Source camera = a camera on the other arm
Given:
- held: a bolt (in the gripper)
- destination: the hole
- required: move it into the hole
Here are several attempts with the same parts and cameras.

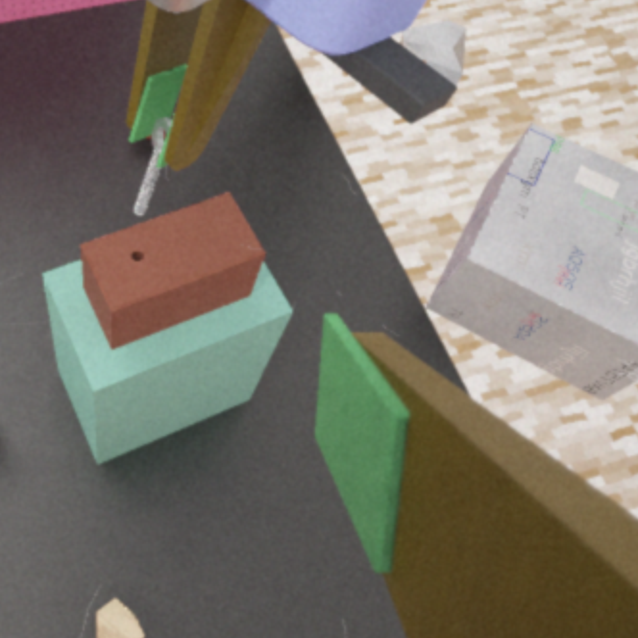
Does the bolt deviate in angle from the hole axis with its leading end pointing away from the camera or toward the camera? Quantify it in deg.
13° toward

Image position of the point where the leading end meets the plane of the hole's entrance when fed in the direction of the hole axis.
(136, 252)

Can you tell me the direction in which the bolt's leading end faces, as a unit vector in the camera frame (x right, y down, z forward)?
[-0.25, 0.64, 0.73]

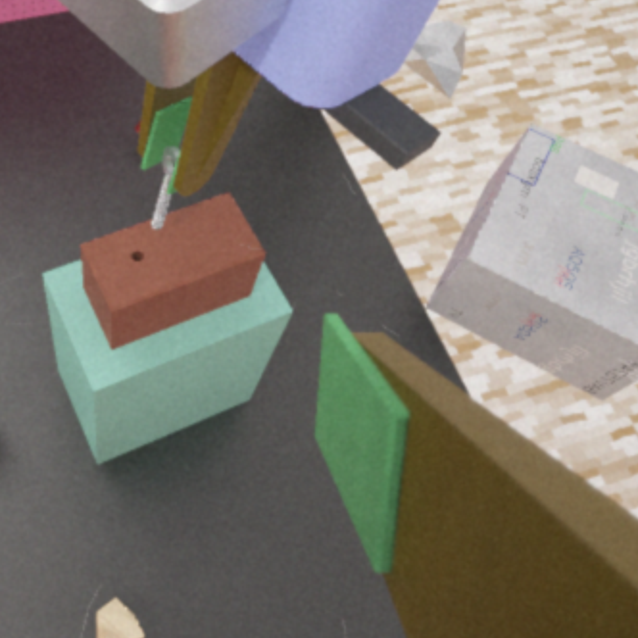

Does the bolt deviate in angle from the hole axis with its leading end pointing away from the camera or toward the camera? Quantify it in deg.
6° toward

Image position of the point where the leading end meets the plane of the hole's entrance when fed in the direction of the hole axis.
(155, 242)

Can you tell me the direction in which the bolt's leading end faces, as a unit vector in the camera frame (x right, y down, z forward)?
[-0.16, 0.55, 0.82]
